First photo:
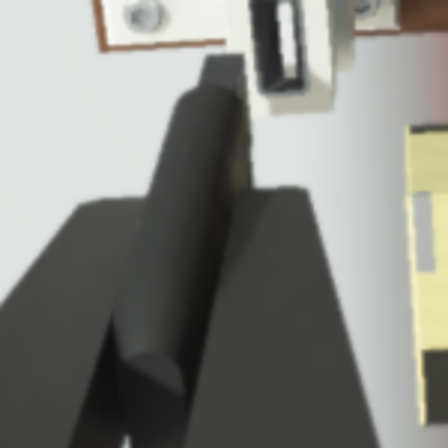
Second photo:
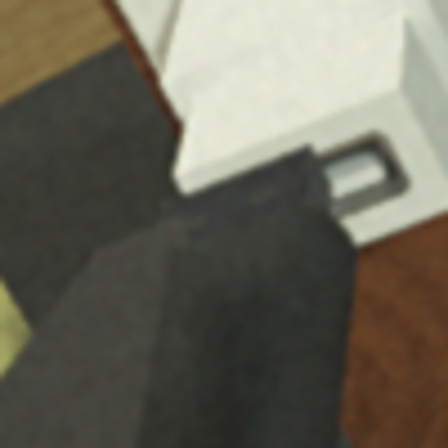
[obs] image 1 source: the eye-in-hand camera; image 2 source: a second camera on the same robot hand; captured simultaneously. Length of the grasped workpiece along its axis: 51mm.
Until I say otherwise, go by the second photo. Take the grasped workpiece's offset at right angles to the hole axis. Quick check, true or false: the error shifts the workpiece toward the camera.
True
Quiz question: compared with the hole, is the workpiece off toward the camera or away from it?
Toward it
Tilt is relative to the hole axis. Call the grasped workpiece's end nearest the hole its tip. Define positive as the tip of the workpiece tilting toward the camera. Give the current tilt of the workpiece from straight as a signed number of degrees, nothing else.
-2
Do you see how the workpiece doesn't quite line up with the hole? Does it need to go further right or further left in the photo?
It needs to go further right.
